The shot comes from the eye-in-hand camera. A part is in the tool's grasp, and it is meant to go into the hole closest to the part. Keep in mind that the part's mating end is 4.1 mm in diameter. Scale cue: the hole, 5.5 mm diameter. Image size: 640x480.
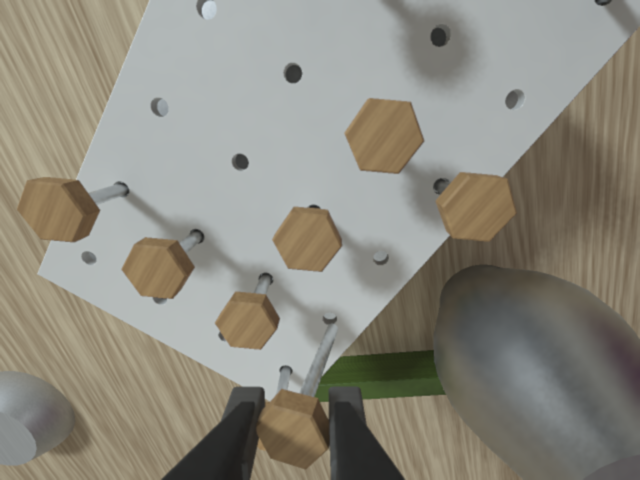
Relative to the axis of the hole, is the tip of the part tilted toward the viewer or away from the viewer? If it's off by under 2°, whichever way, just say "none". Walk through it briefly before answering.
Tip at (332, 328)
30 mm back along its center line: (311, 383)
If it were straight, that would be at (332, 393)
The difference has a component of 7.1 px toward the viewer
At about 2.77 px/mm, that's 7.1 / 2.77 = 2.6 mm
Its rear end leans asin(2.6 / 30) = 5° that way, so its tip points away from the viewer
So: Away
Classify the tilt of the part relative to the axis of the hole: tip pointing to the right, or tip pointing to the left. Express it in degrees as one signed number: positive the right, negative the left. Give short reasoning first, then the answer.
Tip at (332, 328)
30 mm back along its center line: (311, 383)
If it were straight, that would be at (332, 393)
The difference has a component of 21.2 px to the left
At about 3.57 px/mm, that's 21.2 / 3.57 = 5.9 mm
Its rear end leans asin(5.9 / 30) = 11° that way, so its tip points to the right
So: 11
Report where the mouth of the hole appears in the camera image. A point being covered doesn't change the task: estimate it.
(329, 318)
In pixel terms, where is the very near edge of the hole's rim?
(329, 312)
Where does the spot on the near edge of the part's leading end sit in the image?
(333, 323)
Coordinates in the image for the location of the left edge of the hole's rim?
(322, 318)
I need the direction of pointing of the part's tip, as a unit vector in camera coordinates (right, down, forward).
[0.24, -0.26, 0.94]
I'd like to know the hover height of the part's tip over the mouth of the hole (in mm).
5.1 mm
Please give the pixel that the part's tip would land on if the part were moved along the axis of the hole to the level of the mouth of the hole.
(332, 320)
